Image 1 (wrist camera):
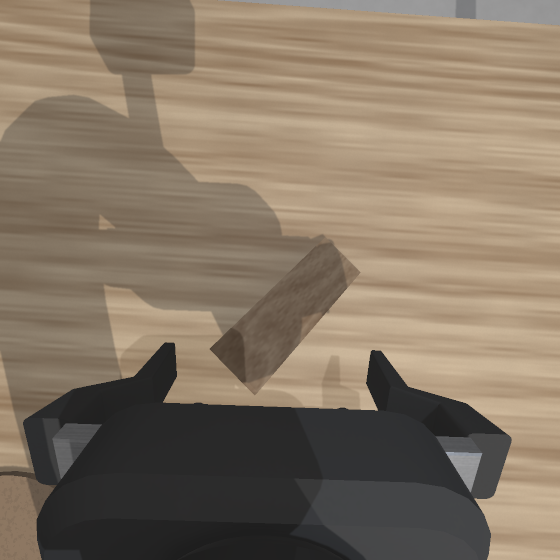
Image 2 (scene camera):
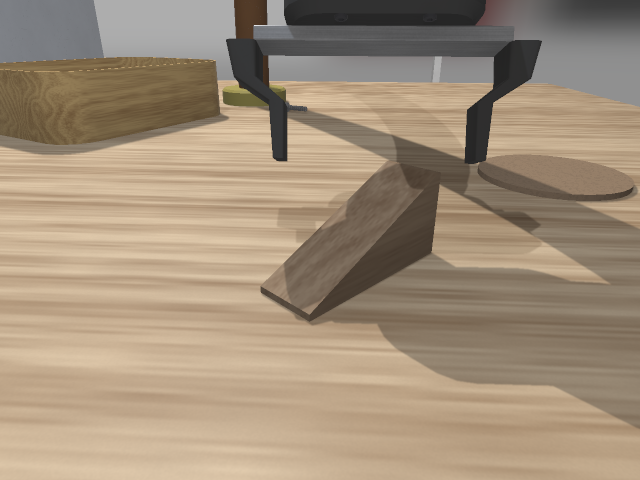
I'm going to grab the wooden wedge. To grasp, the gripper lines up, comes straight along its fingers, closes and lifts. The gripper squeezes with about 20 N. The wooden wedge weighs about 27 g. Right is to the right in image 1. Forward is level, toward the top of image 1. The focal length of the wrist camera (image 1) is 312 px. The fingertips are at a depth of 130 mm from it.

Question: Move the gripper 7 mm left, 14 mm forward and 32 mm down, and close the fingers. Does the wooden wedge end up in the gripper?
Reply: Yes
